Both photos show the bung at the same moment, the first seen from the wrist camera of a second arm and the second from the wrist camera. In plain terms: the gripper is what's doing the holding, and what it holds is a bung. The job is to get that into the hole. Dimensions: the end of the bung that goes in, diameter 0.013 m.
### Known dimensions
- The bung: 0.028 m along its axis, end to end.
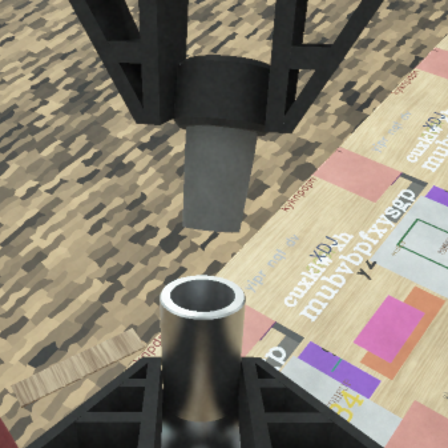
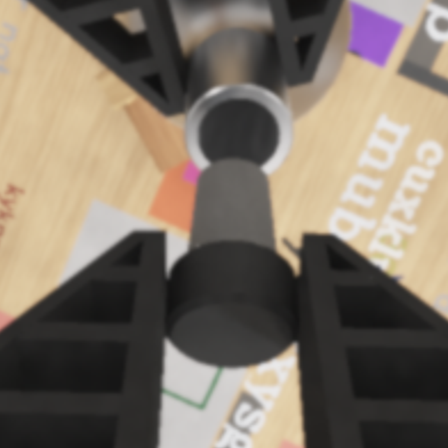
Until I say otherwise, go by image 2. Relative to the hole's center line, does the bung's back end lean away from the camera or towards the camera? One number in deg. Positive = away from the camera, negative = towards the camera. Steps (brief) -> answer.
Tip at (232, 184)
20 mm back along its center line: (231, 290)
If it were straight, that would be at (234, 254)
The difference has a component of 40.3 px away from the camera
At about 6.07 px/mm, that's 40.3 / 6.07 = 6.6 mm
Its back end leans asin(6.6 / 20) = 19° that way, so its tip points towards the camera
Answer: 19

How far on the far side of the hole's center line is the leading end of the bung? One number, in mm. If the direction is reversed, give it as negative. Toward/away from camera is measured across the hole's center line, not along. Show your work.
Image 2: tip at (232, 184), hole at (238, 136)
Image 1: tip at (211, 229), hole at (202, 294)
Let g be the gap along the axis, d the offset away from image 2's camera, and s the offset to the right in image 2
s ≈ -1.2 mm
In image 2 it looks 7.2 mm out along the axis: 0.43 g + 0.9 d + 0.01 s = 7.2
In image 1 it looks 12.6 mm out along the axis: 0.87 g + 0.48 d + 0.09 s = 12.6
Solving: g = 13.8 mm, d = 1.4 mm
Answer: 1.4

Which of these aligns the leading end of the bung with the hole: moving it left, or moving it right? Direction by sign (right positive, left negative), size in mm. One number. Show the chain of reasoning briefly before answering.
Tip at (232, 184), hole at (238, 136)
Gap along the axis ≈ 13.8 mm
Pushed straight in, it lands at (231, 144)
Its miss has a component of 7.0 px left
Scale that way ≈ 6.07 px/mm
Offset = 7.0 / 6.07 = 1.2 mm
Answer: 1.2
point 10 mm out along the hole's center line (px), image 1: (203, 250)
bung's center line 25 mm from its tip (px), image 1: (227, 84)
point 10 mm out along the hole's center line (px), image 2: (239, 164)
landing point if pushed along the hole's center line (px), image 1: (209, 292)

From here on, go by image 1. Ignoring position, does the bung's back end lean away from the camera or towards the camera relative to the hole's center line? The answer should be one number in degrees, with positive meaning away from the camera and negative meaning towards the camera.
19

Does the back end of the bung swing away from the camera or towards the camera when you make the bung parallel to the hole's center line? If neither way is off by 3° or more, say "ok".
towards
